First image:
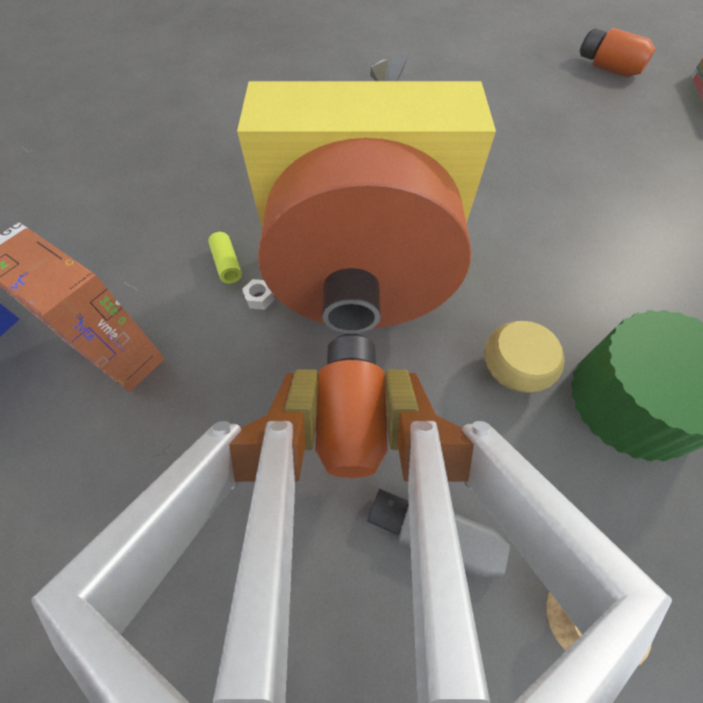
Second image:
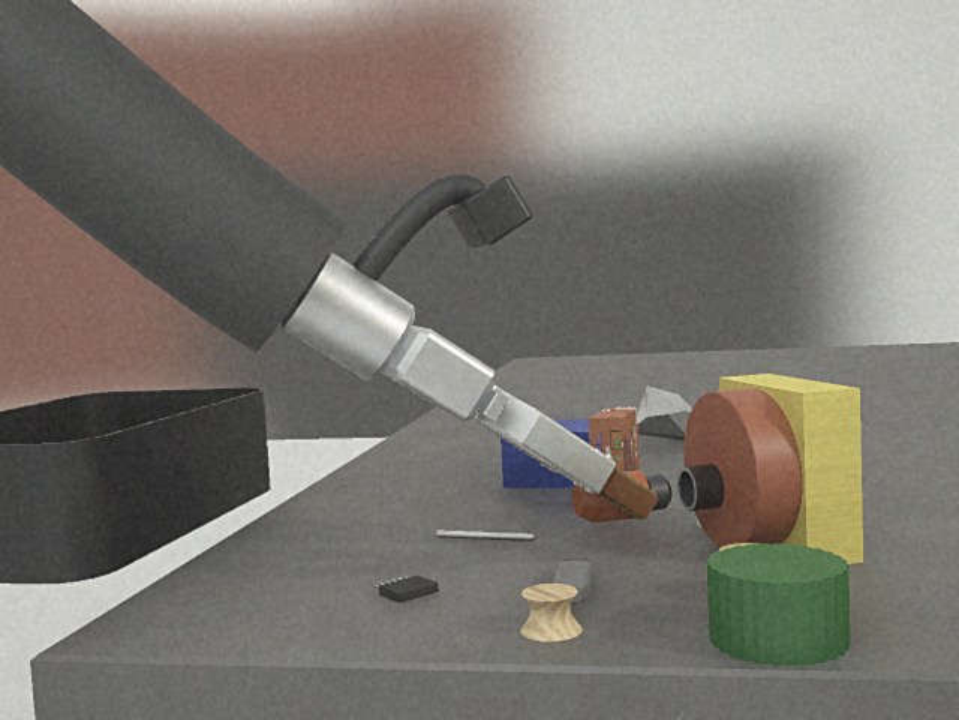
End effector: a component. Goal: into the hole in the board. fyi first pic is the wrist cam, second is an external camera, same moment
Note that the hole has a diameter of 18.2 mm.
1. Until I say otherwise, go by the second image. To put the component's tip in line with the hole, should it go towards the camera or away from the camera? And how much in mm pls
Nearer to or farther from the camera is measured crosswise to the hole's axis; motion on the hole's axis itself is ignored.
0.0 mm

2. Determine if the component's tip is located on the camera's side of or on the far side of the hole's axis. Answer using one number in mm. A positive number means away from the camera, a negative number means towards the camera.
0.0

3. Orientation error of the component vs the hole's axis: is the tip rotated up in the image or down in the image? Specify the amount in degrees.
0°
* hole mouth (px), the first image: [351, 317]
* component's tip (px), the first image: [351, 342]
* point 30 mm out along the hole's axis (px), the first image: [351, 389]
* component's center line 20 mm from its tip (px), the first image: [351, 391]
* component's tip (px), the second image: [666, 491]
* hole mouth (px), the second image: [686, 488]
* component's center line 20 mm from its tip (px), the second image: [629, 495]
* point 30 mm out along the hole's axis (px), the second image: [631, 495]
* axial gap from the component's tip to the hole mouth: 11.0 mm
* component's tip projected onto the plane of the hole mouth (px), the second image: [686, 489]
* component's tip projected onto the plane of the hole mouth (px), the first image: [351, 317]
